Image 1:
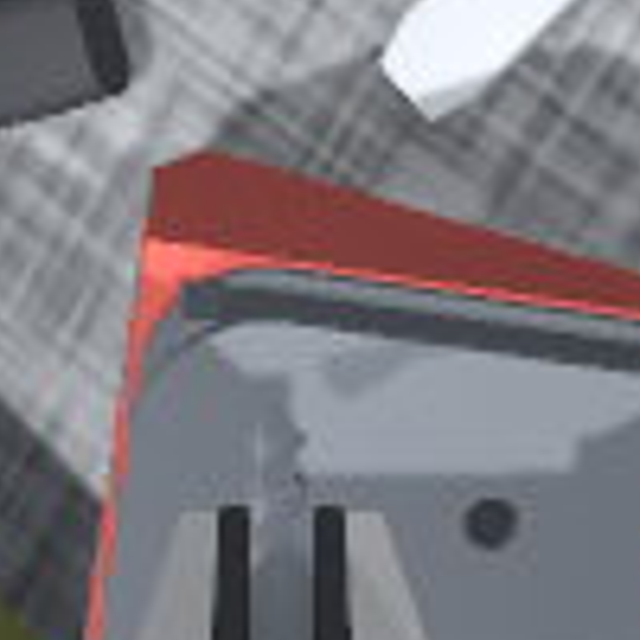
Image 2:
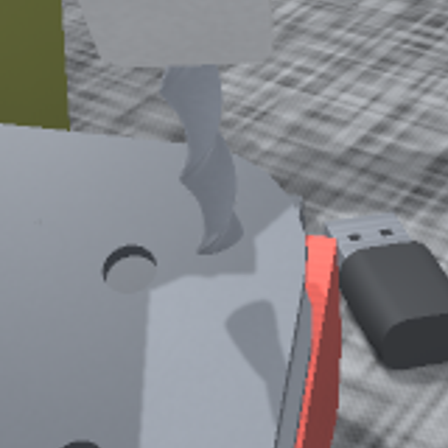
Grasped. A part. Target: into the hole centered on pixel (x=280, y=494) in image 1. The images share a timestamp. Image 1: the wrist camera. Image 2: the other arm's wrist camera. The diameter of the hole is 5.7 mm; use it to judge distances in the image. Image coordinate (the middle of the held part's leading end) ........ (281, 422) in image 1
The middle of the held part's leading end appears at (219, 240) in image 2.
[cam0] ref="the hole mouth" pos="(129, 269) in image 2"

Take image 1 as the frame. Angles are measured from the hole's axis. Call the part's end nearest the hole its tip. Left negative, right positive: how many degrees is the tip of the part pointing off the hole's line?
2°

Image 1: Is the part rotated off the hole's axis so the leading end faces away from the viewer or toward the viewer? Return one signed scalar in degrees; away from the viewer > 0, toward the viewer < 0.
0

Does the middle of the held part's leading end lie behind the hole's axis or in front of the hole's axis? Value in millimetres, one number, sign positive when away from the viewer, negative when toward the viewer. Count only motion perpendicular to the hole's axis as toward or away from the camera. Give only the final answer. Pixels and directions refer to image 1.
-10.0

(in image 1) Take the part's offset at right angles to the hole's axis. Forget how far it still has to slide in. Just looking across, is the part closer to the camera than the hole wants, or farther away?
closer
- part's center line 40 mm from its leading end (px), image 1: (281, 601)
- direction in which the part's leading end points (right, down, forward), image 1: [0.00, -0.43, 0.90]
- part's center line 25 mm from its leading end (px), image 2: (190, 90)
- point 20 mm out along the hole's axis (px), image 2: (97, 166)
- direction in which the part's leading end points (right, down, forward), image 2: [0.09, 0.57, 0.82]
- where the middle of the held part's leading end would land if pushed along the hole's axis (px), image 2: (224, 266)
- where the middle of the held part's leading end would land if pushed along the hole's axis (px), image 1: (280, 402)
